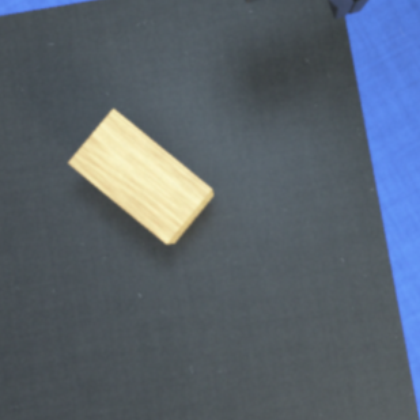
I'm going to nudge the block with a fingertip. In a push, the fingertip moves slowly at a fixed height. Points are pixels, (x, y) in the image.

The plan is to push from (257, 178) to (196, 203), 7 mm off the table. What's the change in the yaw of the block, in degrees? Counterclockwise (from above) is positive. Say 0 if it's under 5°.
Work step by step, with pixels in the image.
In the image, it goes mostly left.
The center of mass is at (145, 180). Projected to the push's height, it's at (150, 182).
The push's line passes below the center of mass.
Pushing left, below the center of mass, turns it clockwise.
Answer: -28
